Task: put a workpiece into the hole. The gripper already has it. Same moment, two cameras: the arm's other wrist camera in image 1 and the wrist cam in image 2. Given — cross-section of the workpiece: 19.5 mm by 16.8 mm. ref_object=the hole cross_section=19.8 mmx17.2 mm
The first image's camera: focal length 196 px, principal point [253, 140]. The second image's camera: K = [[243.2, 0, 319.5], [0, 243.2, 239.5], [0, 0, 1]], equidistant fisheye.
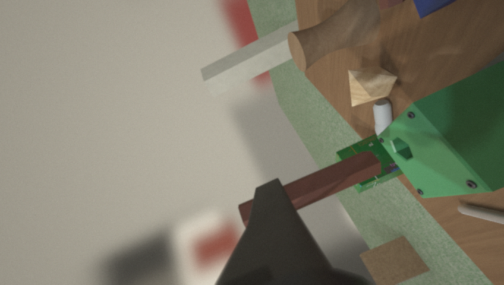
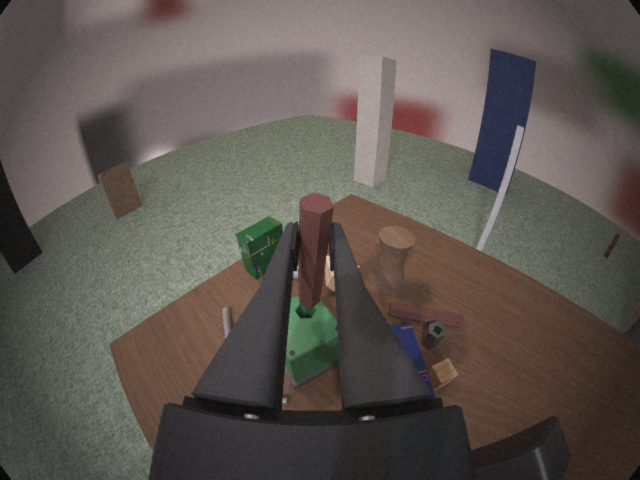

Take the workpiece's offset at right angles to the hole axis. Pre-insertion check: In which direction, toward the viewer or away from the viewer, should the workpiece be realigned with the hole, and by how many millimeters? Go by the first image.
Away from the viewer, 8.3 mm
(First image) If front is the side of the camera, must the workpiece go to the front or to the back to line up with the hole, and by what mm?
To the back, 8.3 mm.
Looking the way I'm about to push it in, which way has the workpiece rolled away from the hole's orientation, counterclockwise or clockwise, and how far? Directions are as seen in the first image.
Clockwise, 18°.
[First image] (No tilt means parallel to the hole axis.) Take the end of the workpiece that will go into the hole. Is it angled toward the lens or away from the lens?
Away from the lens
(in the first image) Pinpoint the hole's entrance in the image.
[401, 148]
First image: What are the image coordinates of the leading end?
[371, 161]
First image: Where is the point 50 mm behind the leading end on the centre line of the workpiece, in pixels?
[308, 189]
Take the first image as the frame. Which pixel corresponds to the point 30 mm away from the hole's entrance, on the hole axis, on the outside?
[363, 165]
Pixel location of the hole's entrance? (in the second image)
[305, 310]
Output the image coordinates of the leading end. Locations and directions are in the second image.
[308, 298]
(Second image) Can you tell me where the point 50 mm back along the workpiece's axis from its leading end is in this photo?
[311, 261]
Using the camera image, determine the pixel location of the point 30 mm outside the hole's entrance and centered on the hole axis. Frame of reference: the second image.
[304, 290]
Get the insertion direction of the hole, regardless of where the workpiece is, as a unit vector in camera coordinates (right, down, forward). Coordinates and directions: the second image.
[0.01, 0.79, 0.62]
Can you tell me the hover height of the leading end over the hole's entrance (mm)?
26.9 mm
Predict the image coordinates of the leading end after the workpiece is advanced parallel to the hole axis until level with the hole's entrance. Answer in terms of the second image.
[309, 316]
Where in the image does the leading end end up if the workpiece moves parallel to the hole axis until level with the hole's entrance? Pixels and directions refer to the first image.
[406, 145]
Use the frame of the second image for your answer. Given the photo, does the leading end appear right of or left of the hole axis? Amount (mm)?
Right, 3.4 mm
